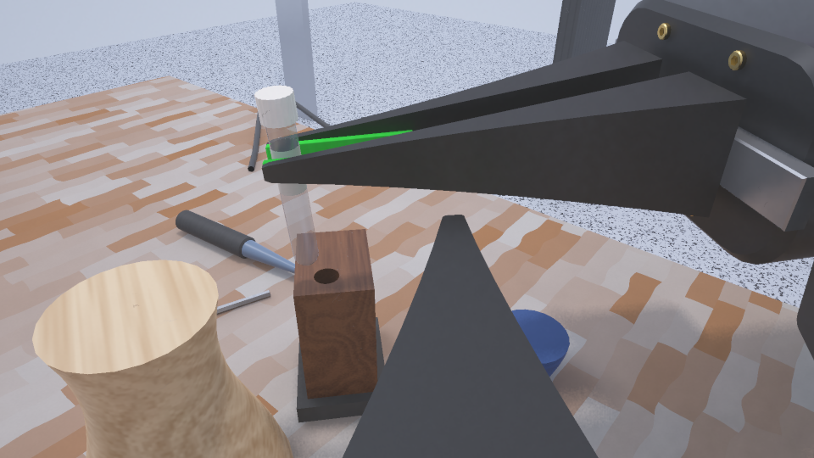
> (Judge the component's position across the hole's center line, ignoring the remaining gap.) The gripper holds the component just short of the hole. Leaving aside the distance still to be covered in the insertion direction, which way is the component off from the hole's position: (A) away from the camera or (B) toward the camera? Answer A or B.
B
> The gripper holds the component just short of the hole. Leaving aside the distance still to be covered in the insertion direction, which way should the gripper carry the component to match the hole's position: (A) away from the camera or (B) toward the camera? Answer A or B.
A
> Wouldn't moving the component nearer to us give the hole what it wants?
No
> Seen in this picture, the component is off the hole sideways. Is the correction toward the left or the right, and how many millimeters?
Toward the right, 6 mm
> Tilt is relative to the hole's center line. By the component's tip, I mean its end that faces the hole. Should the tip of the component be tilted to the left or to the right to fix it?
The tip should be tilted to the left.
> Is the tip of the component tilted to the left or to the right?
The tip is tilted to the right.
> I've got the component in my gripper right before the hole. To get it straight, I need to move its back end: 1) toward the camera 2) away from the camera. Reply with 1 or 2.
2
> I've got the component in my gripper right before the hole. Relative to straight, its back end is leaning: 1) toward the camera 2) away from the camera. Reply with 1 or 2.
1
